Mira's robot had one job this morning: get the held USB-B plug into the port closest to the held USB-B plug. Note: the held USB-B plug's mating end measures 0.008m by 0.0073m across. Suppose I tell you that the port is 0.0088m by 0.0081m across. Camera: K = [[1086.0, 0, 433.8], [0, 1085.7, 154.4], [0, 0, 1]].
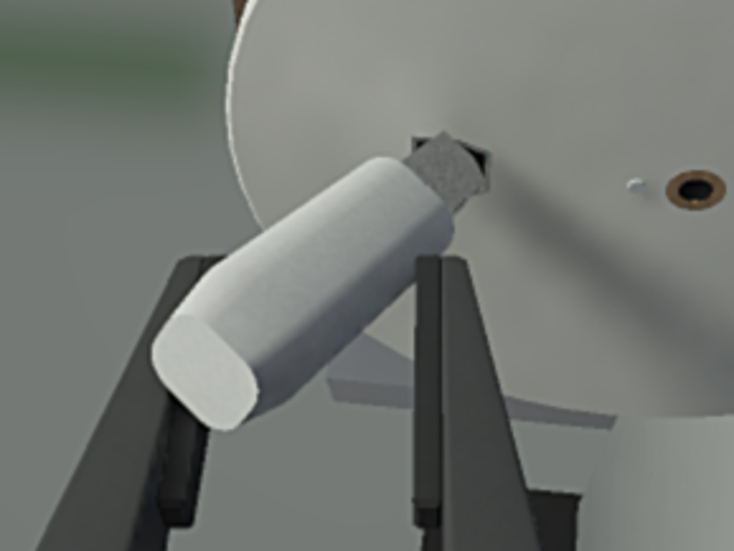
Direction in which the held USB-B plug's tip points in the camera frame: [0.45, -0.34, 0.82]
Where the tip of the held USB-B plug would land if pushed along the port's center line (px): x=453, y=150
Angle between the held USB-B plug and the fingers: 33.9 degrees
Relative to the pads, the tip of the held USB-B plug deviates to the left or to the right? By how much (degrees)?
26.9 degrees right
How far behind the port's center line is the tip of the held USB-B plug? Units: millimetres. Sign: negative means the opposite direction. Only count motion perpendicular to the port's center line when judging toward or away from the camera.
-3.1
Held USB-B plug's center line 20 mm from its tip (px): x=361, y=245
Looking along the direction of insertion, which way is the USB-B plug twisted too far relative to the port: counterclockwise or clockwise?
clockwise
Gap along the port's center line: 3.7 mm
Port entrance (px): x=451, y=169
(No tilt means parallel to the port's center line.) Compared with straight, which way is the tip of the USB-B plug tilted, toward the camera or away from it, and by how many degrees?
Away from the camera, 20.3°
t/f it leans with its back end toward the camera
true
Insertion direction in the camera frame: [0.11, -0.71, 0.69]
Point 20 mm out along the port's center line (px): x=431, y=305
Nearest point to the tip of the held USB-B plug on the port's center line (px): x=447, y=192
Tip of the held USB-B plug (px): x=450, y=174
